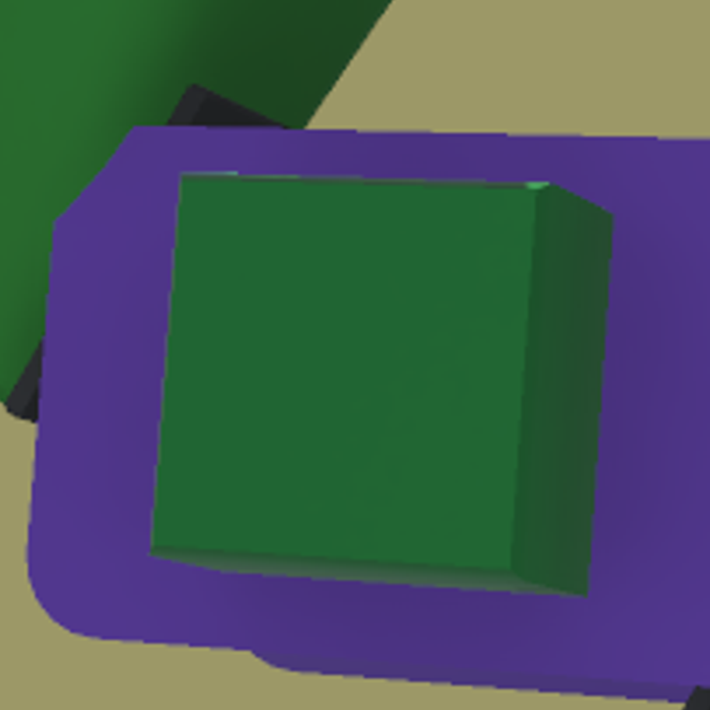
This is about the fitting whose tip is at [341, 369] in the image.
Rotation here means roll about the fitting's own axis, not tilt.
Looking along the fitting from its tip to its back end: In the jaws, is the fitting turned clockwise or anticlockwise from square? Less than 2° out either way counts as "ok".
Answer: anticlockwise
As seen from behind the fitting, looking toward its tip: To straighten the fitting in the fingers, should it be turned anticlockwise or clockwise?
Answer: anticlockwise
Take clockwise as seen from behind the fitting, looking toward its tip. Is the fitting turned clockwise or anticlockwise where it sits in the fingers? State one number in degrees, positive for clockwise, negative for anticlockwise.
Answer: 27.4
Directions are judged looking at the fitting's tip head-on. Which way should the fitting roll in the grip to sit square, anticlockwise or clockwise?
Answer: clockwise
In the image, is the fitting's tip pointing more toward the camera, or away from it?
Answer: toward
